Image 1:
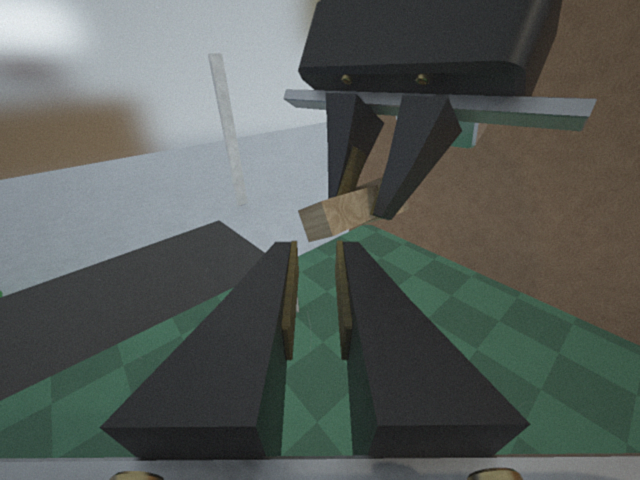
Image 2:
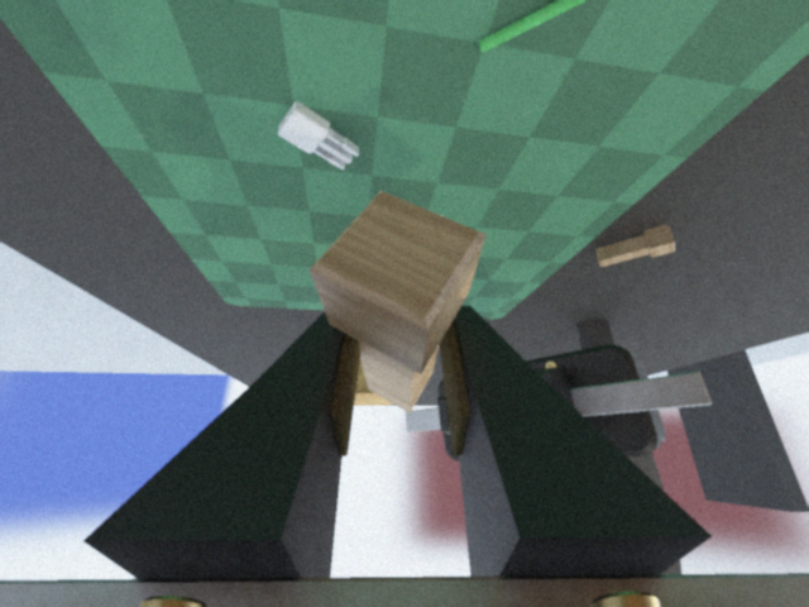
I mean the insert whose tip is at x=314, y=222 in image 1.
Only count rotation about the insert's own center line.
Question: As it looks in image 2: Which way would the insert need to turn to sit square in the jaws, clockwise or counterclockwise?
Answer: counterclockwise
